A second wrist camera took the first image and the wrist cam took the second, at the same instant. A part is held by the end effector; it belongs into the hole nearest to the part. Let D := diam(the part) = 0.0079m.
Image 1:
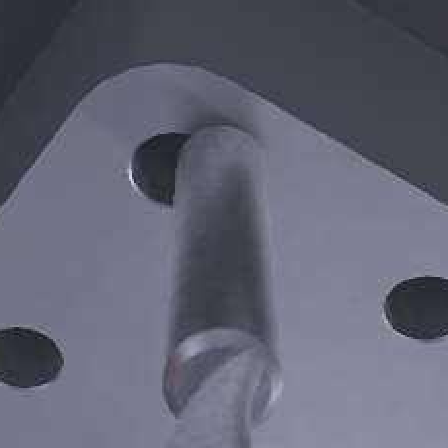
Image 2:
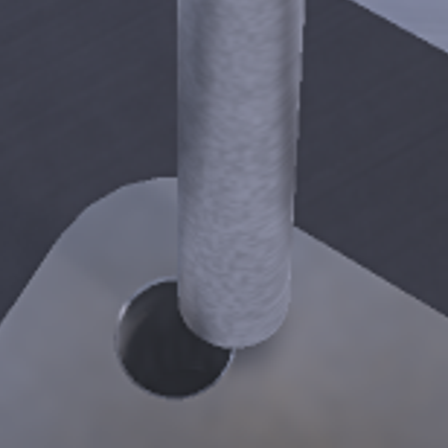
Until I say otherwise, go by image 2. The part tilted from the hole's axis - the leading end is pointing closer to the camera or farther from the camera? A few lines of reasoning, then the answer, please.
Leading end at (233, 304)
30 mm back along its center line: (239, 29)
If it were straight, that would be at (221, 143)
The difference has a component of 117.1 px farther from the camera
At about 15.35 px/mm, that's 117.1 / 15.35 = 7.6 mm
Its rear end leans asin(7.6 / 30) = 15° that way, so its leading end points closer to the camera
Final answer: closer
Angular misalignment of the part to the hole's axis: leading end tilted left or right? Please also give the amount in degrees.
left, 4°
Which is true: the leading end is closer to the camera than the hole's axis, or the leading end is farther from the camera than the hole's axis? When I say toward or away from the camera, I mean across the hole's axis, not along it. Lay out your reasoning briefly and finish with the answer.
Image 2: leading end at (233, 304), hole at (175, 336)
Image 1: leading end at (220, 163), hole at (175, 171)
Let g be the gap along the axis, d the offset away from image 2's camera, and s the offset to the right in image 2
s ≈ 4.4 mm
In image 2 it looks 1.5 mm out along the axis: 0.3 g + 0.95 d - 0.04 s = 1.5
In image 1 it looks -1.2 mm out along the axis: 0.61 g - 0.78 d - 0.15 s = -1.2
Solving: g = 1.0 mm, d = 1.5 mm
Final answer: farther
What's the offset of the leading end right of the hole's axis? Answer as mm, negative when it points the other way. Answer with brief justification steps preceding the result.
Leading end at (233, 304), hole at (175, 336)
Gap along the axis ≈ 1.0 mm
Pushed straight in, it lands at (233, 308)
Its miss has a component of 60.9 px right
Scale that way ≈ 14.0 px/mm
Offset = 60.9 / 14.0 = 4.4 mm
Final answer: +4.4
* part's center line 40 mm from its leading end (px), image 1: (222, 395)
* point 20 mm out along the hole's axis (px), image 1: (158, 322)
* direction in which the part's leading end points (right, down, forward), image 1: [-0.01, -0.29, 0.96]
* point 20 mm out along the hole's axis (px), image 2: (161, 238)
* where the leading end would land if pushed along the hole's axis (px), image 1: (221, 156)
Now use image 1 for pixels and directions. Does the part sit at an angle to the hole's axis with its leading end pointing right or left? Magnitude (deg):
left, 1°
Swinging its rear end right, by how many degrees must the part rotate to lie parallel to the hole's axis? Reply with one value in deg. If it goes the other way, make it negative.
-1
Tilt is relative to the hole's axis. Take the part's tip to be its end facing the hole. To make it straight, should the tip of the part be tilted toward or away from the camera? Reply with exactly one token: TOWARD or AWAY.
TOWARD
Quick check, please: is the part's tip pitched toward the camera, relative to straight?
No
